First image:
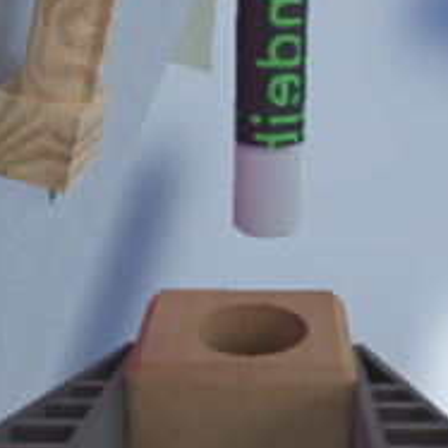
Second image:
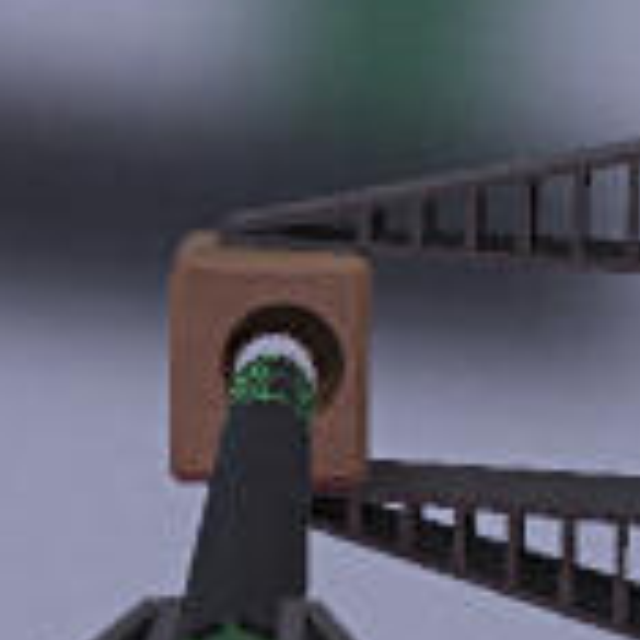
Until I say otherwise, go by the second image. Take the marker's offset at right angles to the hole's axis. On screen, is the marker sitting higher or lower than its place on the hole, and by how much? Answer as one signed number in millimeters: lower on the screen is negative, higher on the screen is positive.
+2.3 mm
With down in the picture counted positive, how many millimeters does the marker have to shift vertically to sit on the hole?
2.3 mm
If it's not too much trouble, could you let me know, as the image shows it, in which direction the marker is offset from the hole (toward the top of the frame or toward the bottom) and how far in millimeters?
Toward the top of the frame, 2.3 mm
